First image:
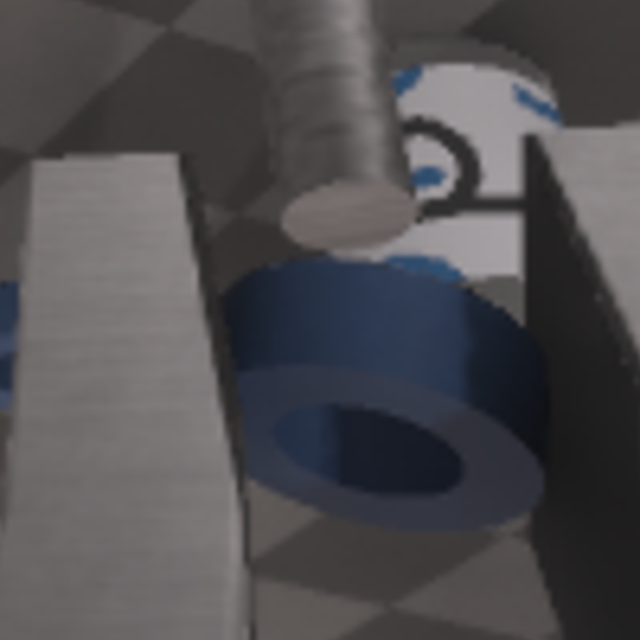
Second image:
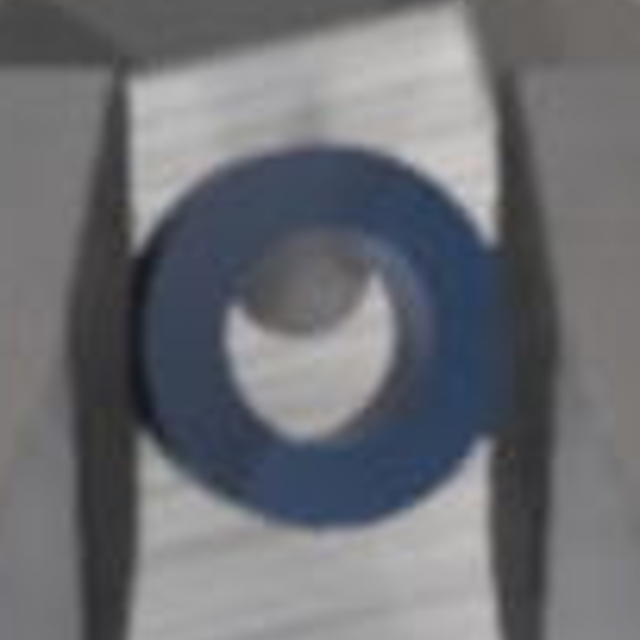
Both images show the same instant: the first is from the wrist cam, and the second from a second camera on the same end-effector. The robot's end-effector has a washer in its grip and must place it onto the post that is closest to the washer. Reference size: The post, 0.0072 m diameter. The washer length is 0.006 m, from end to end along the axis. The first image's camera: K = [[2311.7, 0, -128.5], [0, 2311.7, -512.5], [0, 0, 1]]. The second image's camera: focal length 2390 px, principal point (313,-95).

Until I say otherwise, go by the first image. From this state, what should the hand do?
Tilt the washer's tail end 16° right, pivoting on its leading end. Shift the washer 3 mm farther from the camera. Then push it straight on.
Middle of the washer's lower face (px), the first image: (381,341)
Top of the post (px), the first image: (350,217)
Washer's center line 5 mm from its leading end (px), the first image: (369,438)
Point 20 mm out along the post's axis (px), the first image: (418,606)
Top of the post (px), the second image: (298,264)
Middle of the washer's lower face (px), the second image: (295,331)
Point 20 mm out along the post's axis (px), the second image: (296,271)
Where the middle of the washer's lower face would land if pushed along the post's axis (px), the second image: (296,323)
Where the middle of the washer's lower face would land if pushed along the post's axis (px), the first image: (354,189)
